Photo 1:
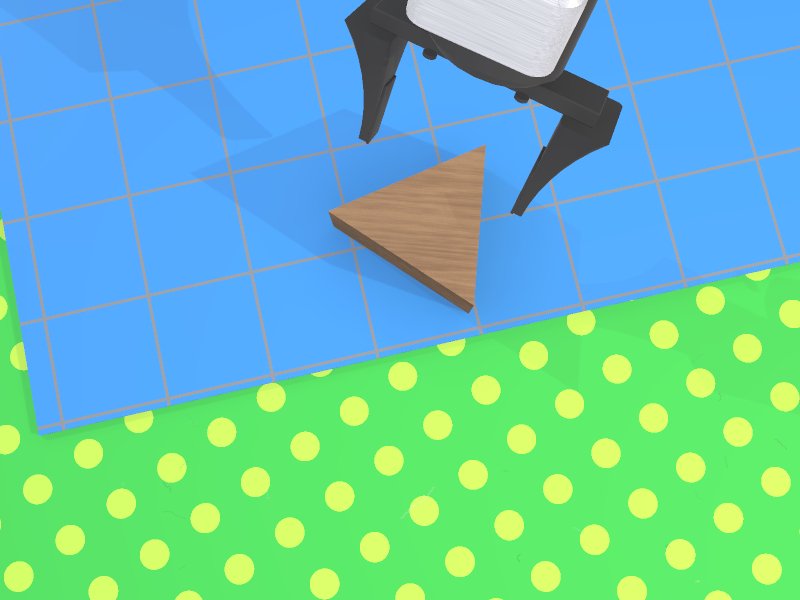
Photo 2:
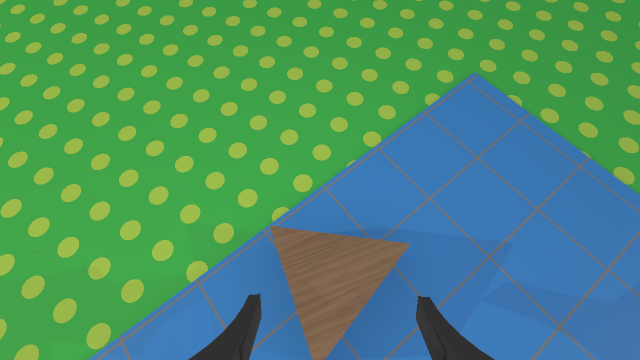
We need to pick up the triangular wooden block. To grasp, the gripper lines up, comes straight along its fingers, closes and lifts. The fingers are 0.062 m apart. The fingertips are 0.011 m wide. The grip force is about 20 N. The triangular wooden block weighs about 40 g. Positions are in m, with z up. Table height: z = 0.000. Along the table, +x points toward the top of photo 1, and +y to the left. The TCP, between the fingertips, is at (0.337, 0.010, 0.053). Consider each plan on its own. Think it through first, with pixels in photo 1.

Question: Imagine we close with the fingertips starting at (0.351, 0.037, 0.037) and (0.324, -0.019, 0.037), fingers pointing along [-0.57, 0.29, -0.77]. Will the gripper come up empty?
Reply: Open fingertips: (376, 149) and (510, 214)
Their height above the table: 0.037 m
Way in: clear.
Between the pads: nothing. They close 0.005 m short of it.
Answer: Yes.

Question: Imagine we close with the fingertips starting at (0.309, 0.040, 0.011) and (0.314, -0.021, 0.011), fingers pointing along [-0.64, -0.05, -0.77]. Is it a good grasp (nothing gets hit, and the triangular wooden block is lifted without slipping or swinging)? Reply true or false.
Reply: Open fingertips: (369, 260) and (509, 249)
Their height above the table: 0.011 m
Way in: a finger hits the triangular wooden block at (363, 201).
Answer: false

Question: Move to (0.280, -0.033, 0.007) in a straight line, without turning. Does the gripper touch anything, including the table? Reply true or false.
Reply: Path of the gripper's tip: (442, 172) to (536, 325)
Height above the table: 0.053 m to 0.007 m
After 0.037 m, a finger hits the triangular wooden block at (423, 204).
Answer: true
